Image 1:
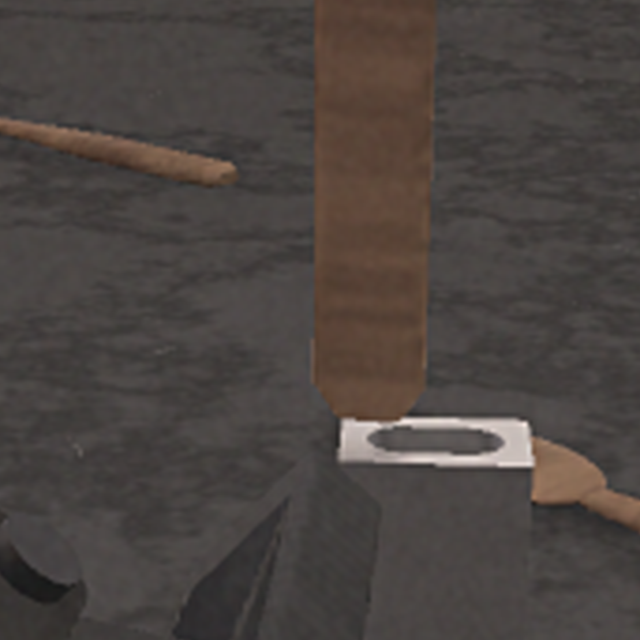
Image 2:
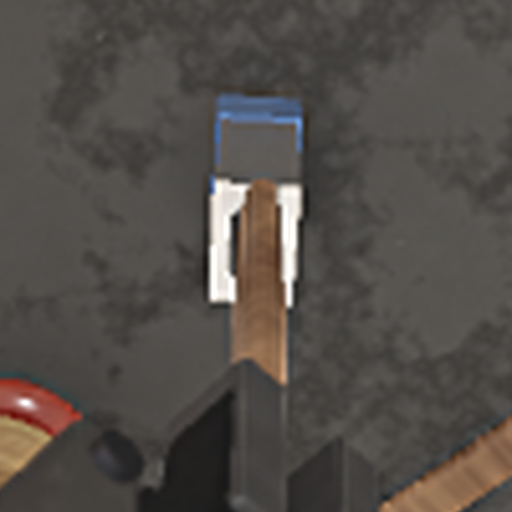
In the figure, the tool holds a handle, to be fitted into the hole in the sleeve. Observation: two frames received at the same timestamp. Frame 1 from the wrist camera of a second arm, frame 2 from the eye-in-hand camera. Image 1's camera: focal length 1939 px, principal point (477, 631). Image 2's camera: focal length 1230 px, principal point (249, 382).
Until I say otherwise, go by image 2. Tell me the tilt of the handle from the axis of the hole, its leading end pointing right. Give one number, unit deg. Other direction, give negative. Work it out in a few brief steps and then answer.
Leading end at (257, 207)
50 mm back along its center line: (259, 329)
If it were straight, that would be at (254, 329)
The difference has a component of 4.8 px right
At about 6.95 px/mm, that's 4.8 / 6.95 = 0.7 mm
Its rear end leans asin(0.7 / 50) = 1° that way, so its leading end points left
Answer: -1
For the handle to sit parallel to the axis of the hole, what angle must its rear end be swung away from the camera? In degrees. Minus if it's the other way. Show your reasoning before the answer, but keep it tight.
If it were straight, the handle would be seen about 20° from end-on
It's seen about 20° from end-on
Its rear end leans 20 - 20 = 0°
Answer: 0
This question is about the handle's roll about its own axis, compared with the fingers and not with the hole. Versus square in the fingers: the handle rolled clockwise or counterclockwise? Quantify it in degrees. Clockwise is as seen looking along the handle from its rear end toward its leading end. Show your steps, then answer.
Across its leading end, its midline runs from (247, 205) to (267, 209)
Square in the fingers, that would run from (250, 200) to (264, 214)
So it's rolled about 32° counterclockwise
Answer: counterclockwise, 32°
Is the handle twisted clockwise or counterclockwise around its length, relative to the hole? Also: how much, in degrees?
clockwise, 9°
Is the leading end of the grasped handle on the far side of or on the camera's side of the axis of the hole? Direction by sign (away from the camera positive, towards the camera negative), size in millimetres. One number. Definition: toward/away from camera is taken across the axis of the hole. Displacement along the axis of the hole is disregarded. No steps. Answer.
-8.3
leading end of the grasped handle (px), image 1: (368, 416)
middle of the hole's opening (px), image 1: (435, 440)
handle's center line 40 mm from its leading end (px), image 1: (374, 78)
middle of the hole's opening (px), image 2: (253, 244)
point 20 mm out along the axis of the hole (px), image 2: (252, 288)
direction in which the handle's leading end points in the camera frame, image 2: [0.00, -0.48, 0.88]
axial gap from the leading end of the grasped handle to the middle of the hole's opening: 2.7 mm
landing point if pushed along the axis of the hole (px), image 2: (257, 202)
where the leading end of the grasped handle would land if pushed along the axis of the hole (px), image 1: (368, 437)
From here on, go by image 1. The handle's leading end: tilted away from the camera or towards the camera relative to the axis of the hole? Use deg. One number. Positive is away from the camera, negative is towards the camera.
-1
